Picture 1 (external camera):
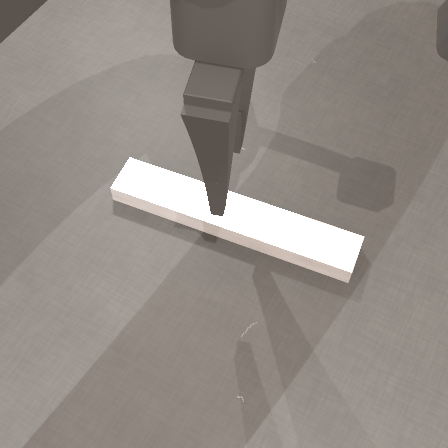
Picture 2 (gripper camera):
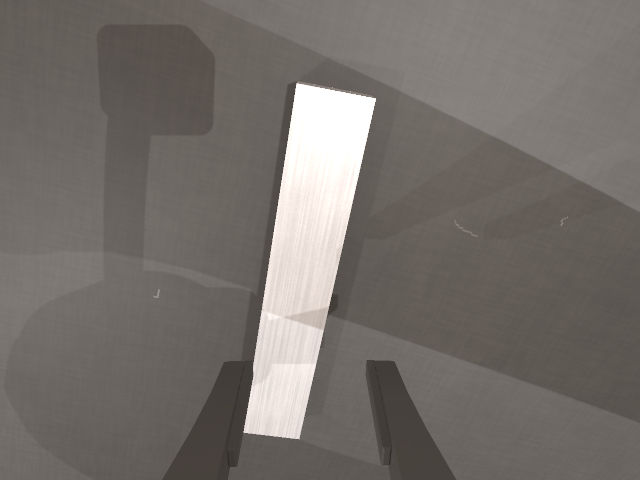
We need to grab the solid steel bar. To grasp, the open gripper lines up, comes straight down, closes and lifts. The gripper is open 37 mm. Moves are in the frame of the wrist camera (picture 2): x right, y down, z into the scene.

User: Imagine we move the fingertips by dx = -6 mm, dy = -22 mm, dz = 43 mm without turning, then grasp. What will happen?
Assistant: It's held firmly, and lifts cleanly.
